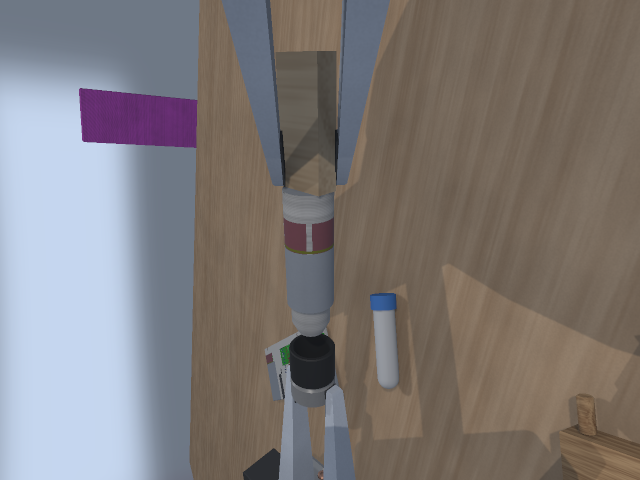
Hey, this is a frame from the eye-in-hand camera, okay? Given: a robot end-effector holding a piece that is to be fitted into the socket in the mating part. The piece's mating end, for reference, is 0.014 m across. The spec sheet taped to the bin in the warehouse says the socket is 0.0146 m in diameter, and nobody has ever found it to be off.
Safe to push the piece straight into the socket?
Yes. It's lined up and straight, so push it straight in.
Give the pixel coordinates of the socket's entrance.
(312, 345)
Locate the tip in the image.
(311, 329)
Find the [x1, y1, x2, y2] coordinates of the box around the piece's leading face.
[298, 321, 323, 336]
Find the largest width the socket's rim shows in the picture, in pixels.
38 px
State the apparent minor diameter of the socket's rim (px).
24 px
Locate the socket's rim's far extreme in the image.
(311, 334)
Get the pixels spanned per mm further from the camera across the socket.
1.7
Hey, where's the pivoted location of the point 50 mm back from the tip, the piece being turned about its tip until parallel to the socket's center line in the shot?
(308, 200)
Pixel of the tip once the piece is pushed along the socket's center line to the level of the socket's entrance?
(311, 345)
